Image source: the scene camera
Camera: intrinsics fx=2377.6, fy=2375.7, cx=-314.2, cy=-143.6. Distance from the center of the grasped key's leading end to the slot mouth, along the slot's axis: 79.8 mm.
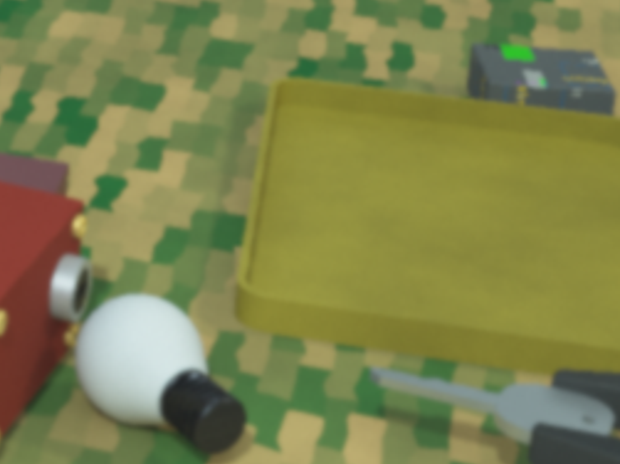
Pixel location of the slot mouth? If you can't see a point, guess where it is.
(81, 290)

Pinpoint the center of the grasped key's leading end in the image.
(371, 372)

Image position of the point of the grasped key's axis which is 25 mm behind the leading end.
(469, 397)

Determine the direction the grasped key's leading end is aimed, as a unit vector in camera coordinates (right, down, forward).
[-0.88, -0.15, 0.45]

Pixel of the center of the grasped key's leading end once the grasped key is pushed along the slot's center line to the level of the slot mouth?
(80, 300)

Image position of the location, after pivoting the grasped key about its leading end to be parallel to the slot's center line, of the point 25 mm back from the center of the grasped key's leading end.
(469, 397)

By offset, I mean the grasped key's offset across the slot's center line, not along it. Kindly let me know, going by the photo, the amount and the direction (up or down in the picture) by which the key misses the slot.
Down, 3 mm

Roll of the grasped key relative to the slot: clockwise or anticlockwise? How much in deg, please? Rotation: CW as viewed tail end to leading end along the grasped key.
Can't tell exactly from this view: probably between 39° clockwise and 4° anticlockwise. A closer look or another angle would help.

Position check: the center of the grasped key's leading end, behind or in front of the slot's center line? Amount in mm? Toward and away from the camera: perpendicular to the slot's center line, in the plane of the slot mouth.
Unclear from this view: probably between 1 mm in front and 10 mm behind. A closer look or another angle would help.
